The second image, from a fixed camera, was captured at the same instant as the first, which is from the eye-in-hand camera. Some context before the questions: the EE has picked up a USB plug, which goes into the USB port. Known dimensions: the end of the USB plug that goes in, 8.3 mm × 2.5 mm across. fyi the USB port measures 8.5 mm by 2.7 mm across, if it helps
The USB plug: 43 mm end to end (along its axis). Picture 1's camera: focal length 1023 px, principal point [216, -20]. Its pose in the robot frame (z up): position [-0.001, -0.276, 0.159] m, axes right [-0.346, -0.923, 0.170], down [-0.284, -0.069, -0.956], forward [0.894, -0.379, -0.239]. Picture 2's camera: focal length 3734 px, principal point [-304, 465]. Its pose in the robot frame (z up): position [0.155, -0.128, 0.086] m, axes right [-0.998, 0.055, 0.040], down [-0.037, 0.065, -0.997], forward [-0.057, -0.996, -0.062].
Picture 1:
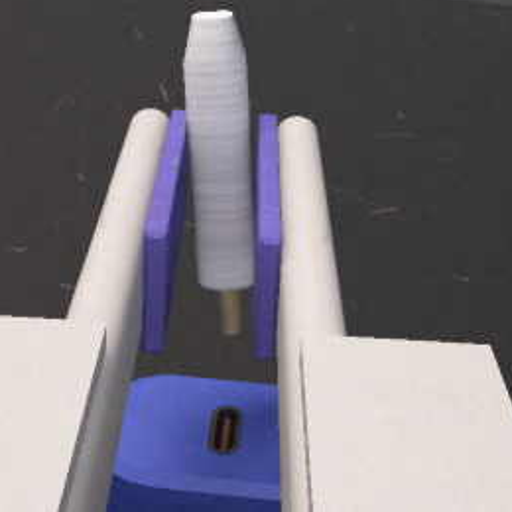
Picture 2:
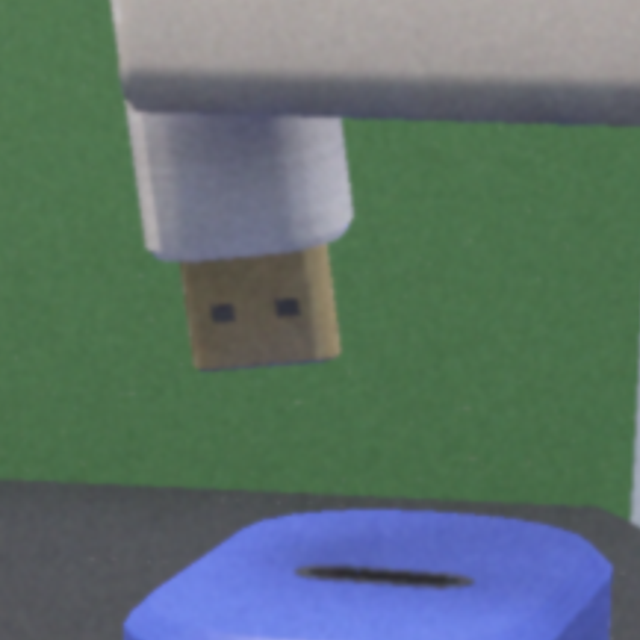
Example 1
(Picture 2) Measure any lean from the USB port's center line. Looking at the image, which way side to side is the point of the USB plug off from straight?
Right
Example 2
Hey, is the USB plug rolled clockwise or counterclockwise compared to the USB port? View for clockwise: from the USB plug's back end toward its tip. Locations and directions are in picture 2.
counterclockwise
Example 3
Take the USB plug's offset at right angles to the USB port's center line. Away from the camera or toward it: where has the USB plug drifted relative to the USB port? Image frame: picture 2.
Away from it
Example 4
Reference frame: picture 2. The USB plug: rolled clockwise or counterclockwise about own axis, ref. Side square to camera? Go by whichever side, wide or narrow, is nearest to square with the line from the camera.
clockwise
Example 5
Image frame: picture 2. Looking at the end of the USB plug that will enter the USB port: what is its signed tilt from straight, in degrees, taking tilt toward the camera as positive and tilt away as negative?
-5°
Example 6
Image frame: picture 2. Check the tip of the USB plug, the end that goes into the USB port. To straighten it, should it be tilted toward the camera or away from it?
Toward the camera
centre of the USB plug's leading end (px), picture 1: [231, 323]
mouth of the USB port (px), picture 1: [225, 429]
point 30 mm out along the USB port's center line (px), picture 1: [235, 225]
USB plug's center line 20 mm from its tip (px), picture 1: [222, 183]
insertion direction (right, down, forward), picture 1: [-0.04, 0.97, 0.23]
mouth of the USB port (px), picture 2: [383, 577]
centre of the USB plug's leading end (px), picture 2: [267, 362]
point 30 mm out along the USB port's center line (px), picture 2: [395, 37]
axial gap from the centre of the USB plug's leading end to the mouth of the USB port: 11.8 mm
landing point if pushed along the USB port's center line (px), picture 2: [263, 569]
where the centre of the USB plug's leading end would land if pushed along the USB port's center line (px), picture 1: [227, 398]
